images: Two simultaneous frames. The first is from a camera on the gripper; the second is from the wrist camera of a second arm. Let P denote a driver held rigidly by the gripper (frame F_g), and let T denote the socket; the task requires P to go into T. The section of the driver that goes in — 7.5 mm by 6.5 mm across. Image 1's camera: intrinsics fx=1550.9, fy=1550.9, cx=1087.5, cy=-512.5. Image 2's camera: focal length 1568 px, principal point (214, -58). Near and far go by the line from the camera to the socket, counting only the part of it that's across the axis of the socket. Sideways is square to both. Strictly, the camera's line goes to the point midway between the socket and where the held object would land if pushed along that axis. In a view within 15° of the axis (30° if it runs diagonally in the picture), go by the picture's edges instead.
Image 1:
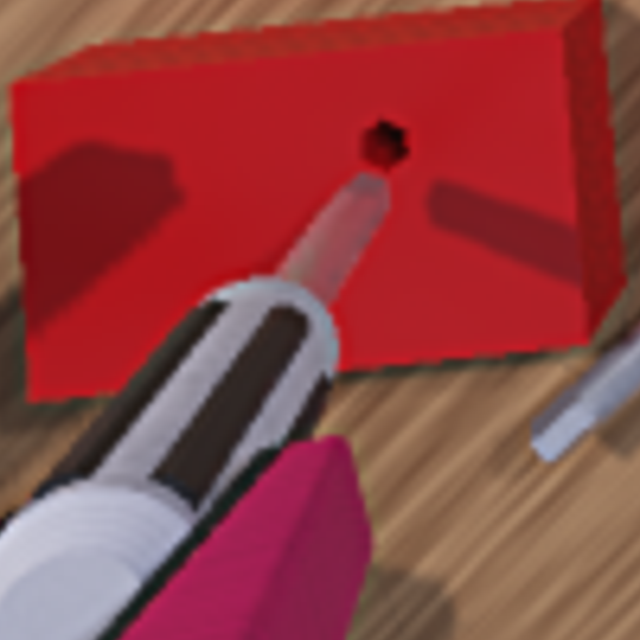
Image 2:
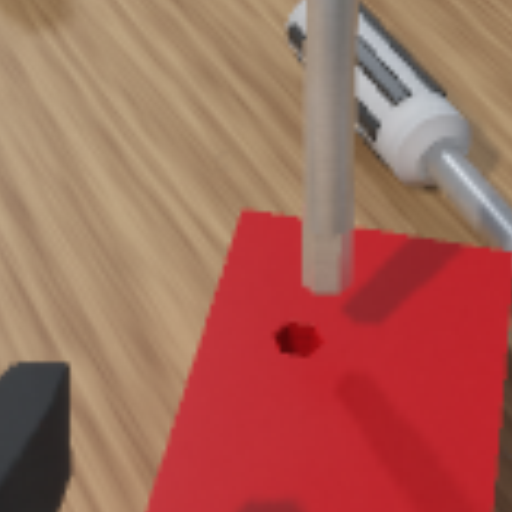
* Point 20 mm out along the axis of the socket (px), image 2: (304, 236)
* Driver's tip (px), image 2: (326, 286)
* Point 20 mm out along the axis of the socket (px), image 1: (315, 203)
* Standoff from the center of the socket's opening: 9.8 mm
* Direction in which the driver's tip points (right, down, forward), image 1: [-0.24, 0.15, 0.96]
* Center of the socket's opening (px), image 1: (384, 146)
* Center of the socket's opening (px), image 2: (298, 338)
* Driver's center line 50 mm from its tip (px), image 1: (271, 334)
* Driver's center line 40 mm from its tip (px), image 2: (331, 29)
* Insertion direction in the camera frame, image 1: [0.00, 0.04, 1.00]

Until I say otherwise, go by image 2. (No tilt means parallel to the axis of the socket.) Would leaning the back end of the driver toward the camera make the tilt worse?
No

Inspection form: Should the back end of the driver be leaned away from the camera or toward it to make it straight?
The back end should be leaned 15° toward the camera.
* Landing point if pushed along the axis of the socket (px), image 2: (323, 334)
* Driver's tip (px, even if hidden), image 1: (365, 198)
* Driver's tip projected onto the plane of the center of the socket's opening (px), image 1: (396, 170)

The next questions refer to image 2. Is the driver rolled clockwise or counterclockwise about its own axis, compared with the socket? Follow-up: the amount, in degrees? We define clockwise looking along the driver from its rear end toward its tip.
Hard to tell from this view: somewhere between 4 degrees counterclockwise and 33 degrees counterclockwise. A closer look or another angle would help.
